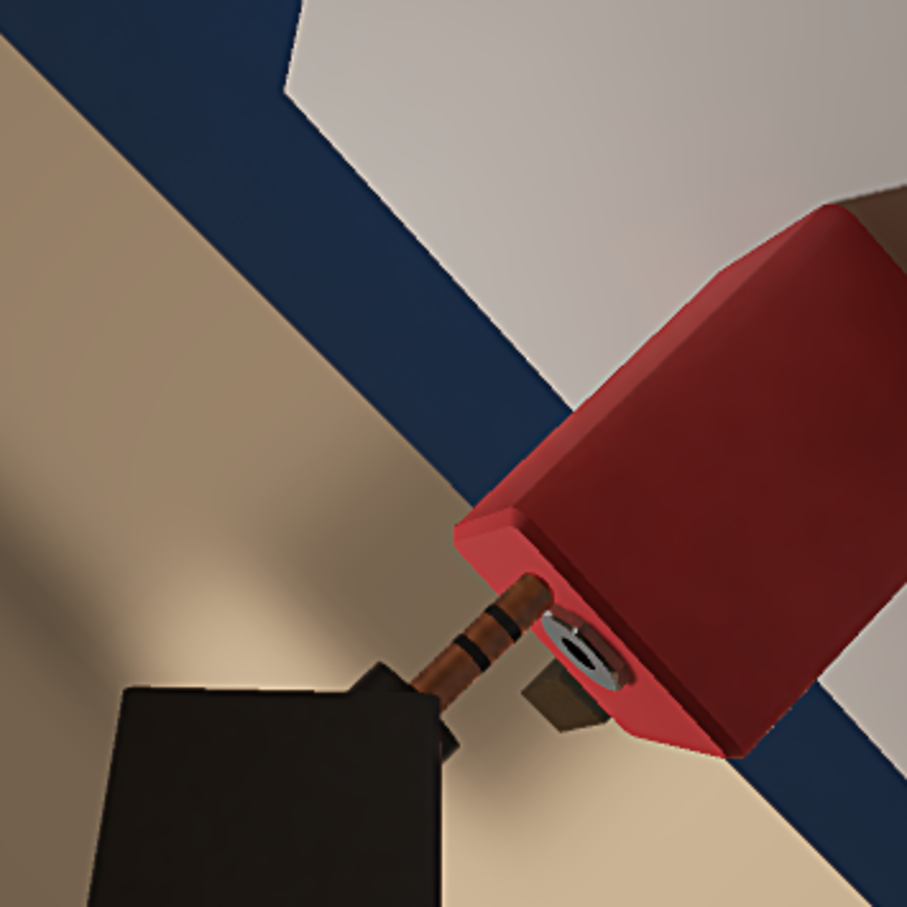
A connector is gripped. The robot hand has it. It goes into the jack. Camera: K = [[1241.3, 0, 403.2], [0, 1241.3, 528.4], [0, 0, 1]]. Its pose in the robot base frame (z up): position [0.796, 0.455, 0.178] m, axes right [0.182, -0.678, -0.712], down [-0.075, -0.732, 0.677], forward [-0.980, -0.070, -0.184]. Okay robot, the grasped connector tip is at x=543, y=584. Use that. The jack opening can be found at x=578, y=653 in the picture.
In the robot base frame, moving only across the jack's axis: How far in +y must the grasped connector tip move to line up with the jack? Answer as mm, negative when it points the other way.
-8.1
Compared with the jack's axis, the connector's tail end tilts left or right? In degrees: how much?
left, 1°
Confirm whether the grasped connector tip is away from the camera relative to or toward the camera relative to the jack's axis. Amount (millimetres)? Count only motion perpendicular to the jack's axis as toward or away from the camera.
toward, 10.0 mm
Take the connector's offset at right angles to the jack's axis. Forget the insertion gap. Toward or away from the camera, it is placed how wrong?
Too much toward the camera
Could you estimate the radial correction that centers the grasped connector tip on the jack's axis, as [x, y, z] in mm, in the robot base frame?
[-8.5, -8.1, 0.0]
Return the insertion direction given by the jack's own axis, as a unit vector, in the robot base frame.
[0.00, 0.00, -1.00]
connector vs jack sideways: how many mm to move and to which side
6.1 mm, right
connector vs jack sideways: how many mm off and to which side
6.1 mm, left
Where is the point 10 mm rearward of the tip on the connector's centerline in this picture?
x=454, y=669
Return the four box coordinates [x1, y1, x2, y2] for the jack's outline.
[561, 636, 595, 669]
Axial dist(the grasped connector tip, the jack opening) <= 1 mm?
yes
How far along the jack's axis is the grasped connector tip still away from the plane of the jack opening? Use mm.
0.2 mm
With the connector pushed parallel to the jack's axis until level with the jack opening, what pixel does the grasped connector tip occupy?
x=544, y=582
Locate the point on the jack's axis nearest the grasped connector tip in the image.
x=576, y=654
